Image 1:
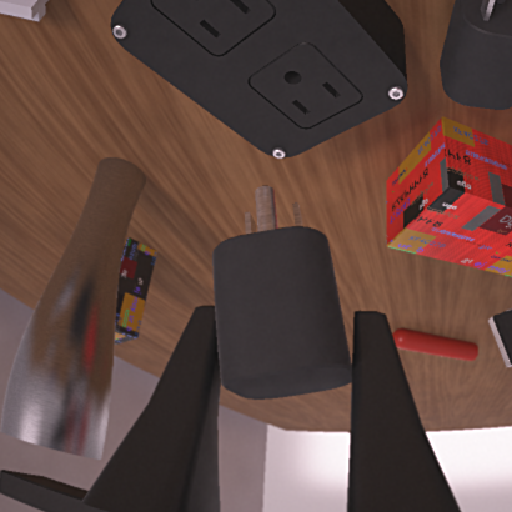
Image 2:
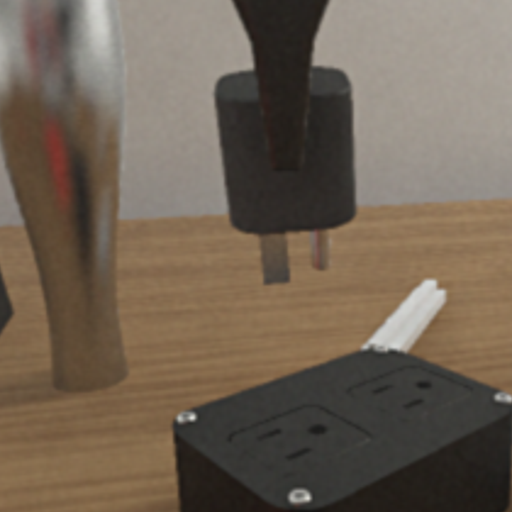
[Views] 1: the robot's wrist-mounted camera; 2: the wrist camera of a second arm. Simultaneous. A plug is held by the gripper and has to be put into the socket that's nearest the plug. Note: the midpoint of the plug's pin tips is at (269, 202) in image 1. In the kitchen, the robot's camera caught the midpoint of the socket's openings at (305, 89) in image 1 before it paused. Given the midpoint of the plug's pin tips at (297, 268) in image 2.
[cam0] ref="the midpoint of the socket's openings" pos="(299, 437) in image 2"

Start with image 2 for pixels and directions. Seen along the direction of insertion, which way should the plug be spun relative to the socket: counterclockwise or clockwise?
It should be spun counterclockwise.
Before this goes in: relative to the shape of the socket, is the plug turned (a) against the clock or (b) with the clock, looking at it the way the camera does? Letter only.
b
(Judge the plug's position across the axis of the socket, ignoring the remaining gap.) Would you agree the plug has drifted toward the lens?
No
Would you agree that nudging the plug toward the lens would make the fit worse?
No
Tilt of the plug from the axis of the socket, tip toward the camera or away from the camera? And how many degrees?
Away, 12°
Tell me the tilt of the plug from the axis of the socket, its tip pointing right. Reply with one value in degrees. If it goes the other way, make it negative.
2
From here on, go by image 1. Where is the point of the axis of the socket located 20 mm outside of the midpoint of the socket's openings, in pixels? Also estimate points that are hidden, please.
(297, 136)
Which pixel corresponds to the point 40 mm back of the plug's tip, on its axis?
(288, 358)
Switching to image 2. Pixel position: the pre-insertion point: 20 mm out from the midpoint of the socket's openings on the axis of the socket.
(297, 364)
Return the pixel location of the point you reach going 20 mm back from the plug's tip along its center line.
(291, 193)
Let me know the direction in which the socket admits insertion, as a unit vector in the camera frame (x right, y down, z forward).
[0.01, 0.96, 0.28]
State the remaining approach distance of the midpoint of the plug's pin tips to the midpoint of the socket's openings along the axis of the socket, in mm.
43.4 mm
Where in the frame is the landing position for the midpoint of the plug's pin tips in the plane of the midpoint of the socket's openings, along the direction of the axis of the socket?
(303, 428)
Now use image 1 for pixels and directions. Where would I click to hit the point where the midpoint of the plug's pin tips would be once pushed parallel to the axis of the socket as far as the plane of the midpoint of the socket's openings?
(290, 87)
